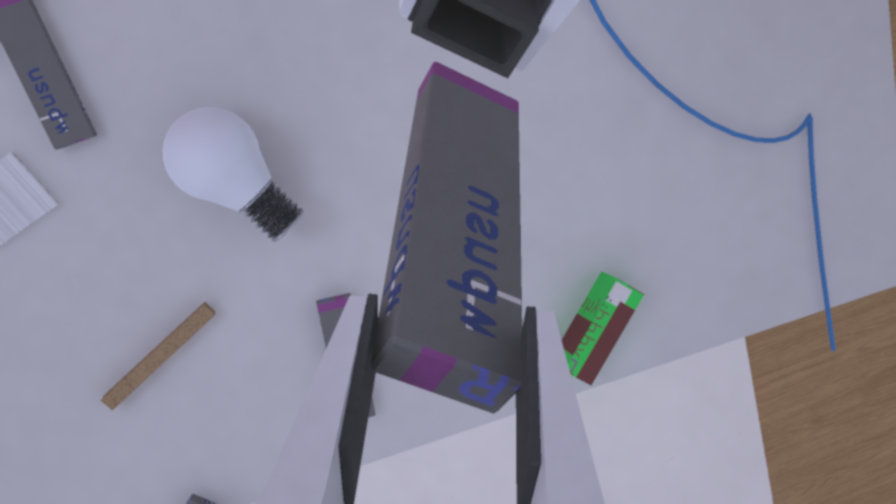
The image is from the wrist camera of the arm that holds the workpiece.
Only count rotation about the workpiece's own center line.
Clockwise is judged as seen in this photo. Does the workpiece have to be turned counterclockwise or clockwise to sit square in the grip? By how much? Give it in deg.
counterclockwise, 24°
